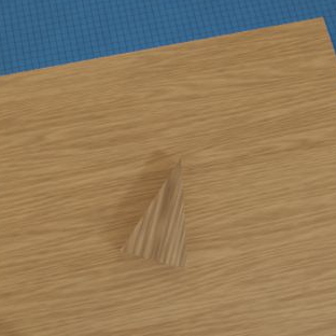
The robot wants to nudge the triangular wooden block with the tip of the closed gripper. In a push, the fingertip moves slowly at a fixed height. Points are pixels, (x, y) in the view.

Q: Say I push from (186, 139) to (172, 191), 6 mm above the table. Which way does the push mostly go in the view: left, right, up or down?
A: down

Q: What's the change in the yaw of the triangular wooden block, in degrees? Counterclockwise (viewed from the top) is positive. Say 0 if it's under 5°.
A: 0
